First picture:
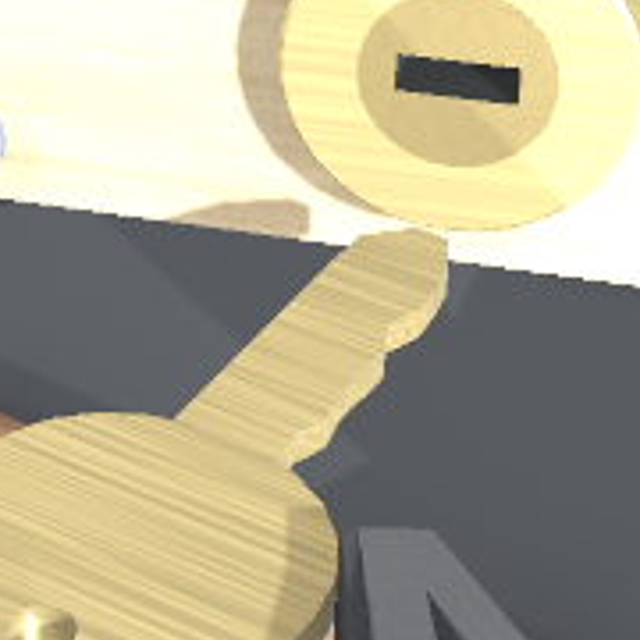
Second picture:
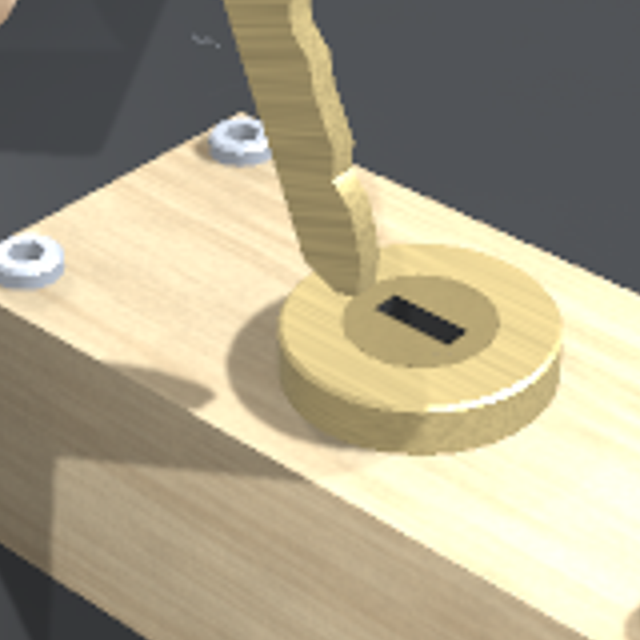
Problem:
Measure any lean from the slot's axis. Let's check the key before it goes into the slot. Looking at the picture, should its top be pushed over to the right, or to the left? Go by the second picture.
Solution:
Right
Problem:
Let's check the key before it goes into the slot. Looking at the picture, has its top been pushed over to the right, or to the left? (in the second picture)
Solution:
Left
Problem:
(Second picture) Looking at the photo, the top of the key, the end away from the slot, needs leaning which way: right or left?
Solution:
right
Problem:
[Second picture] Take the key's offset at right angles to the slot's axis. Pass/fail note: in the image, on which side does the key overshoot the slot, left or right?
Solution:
Left
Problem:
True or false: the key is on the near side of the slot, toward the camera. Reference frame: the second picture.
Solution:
True
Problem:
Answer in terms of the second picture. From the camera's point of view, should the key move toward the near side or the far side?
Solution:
Toward the far side.
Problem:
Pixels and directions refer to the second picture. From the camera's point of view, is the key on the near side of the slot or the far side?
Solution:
The near side.
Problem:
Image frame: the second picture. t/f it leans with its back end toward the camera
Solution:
false
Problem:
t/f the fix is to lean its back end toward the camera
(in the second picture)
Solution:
true
